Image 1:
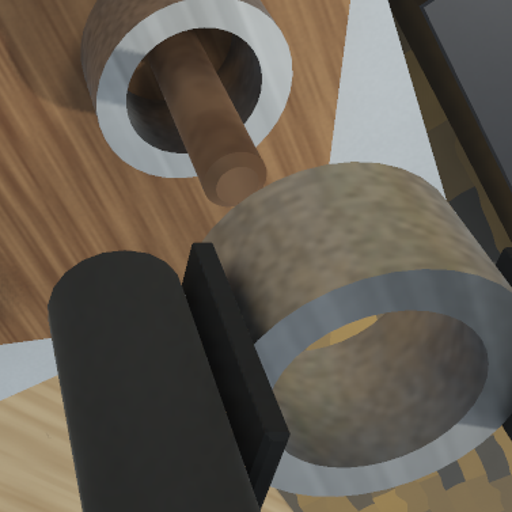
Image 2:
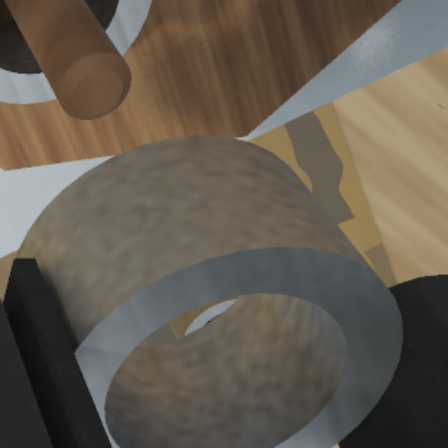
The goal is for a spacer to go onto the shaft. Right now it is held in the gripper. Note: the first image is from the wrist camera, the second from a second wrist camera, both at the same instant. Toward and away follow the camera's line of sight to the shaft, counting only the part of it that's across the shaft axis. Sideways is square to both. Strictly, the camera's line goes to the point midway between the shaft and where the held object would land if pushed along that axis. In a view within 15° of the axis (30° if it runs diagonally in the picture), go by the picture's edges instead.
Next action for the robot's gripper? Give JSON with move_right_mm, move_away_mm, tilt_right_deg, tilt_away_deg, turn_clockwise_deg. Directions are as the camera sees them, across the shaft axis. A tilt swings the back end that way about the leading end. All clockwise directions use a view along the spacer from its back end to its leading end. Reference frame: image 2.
{"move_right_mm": 3.2, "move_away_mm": -3.3, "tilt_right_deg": 0, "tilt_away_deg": 0, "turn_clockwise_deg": 0}
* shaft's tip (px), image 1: (237, 185)
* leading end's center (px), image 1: (316, 280)
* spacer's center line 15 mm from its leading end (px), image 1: (371, 386)
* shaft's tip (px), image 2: (98, 92)
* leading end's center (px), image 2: (157, 267)
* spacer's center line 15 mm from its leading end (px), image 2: (219, 380)
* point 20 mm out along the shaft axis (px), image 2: (161, 197)
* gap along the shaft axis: 24 mm
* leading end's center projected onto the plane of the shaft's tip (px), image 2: (83, 132)
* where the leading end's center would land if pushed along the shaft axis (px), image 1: (250, 151)
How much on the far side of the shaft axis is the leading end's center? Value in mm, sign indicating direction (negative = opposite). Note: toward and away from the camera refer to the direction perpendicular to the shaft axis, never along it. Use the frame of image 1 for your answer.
-3
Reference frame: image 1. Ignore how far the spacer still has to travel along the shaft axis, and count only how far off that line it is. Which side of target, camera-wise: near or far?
Near.
